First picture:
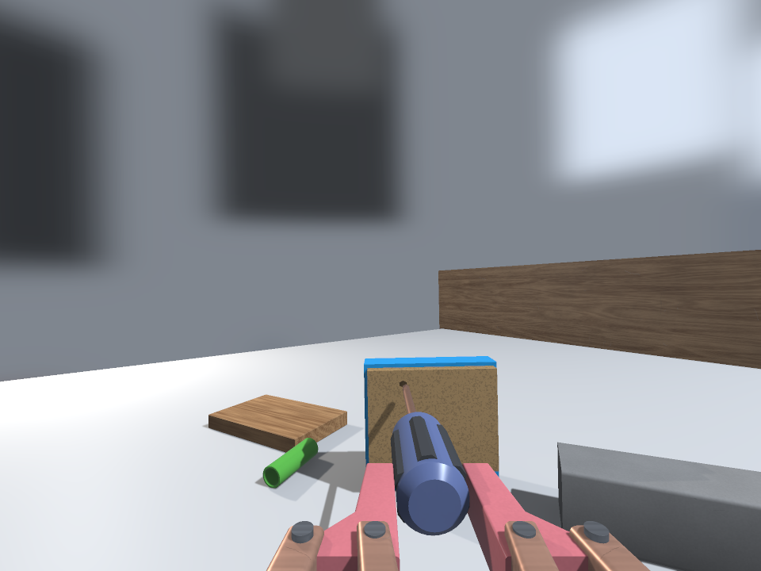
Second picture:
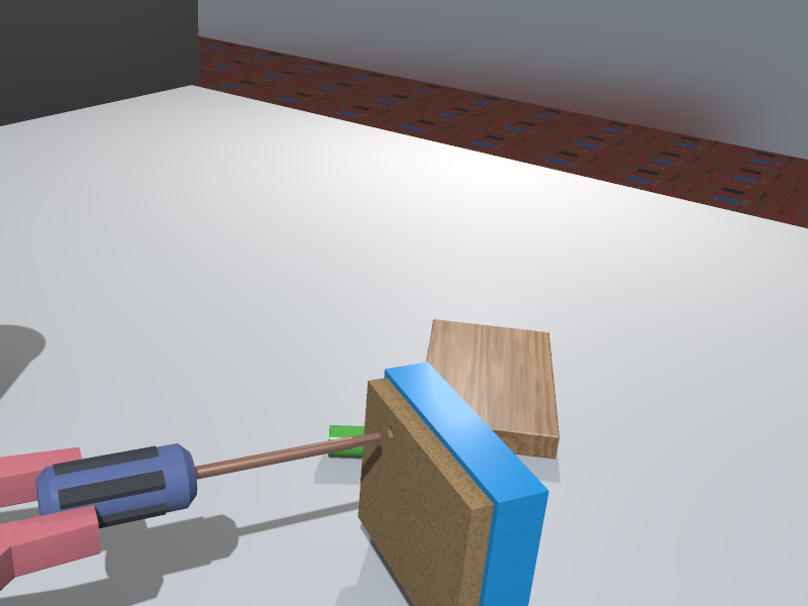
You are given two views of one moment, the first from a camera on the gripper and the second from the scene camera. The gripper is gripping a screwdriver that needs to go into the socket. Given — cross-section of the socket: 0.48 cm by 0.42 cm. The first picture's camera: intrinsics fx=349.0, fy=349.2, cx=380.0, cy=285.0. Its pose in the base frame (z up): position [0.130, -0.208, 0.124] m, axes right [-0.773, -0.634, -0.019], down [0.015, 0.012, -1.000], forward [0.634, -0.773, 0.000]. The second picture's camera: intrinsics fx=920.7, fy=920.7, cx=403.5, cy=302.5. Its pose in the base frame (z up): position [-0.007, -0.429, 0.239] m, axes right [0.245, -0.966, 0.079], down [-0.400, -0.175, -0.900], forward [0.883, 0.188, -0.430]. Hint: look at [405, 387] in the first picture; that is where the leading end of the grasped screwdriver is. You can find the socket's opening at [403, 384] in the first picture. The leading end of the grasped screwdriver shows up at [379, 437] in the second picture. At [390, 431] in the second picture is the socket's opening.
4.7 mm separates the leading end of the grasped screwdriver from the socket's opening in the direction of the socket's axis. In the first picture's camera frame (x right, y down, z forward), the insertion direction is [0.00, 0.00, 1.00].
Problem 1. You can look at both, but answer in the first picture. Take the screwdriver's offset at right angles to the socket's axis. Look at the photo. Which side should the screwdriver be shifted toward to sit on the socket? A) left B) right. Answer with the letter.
A
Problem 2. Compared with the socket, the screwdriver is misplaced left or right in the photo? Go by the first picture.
Right
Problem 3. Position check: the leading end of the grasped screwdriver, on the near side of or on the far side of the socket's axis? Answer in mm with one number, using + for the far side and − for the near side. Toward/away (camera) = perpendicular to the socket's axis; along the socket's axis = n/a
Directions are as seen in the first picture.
0.7
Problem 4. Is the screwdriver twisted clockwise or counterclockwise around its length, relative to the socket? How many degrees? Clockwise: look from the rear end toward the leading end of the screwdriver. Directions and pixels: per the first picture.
Hard to tell from this view: somewhere between 26 degrees clockwise and 9 degrees counterclockwise. I'd look again from closer, or from another side.
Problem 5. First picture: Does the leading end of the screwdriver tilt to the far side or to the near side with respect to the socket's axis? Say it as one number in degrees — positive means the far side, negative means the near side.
0
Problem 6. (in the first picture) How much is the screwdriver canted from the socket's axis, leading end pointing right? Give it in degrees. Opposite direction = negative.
0
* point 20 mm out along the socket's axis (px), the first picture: [405, 395]
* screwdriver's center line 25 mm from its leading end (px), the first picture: [409, 402]
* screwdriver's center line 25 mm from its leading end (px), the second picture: [308, 450]
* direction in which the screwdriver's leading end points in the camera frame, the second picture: [0.90, -0.12, 0.41]
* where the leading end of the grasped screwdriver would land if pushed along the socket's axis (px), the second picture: [391, 434]
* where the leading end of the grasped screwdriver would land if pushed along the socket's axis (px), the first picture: [405, 385]
